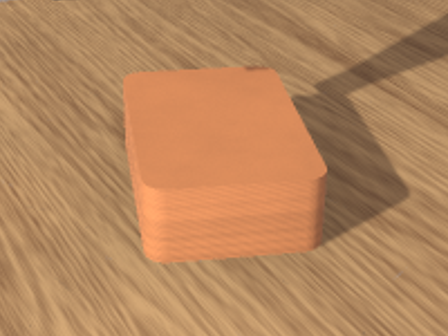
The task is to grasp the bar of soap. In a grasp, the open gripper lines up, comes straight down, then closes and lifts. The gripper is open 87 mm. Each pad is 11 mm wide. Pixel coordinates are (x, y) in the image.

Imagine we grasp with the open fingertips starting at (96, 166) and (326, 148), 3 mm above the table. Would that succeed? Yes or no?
Yes
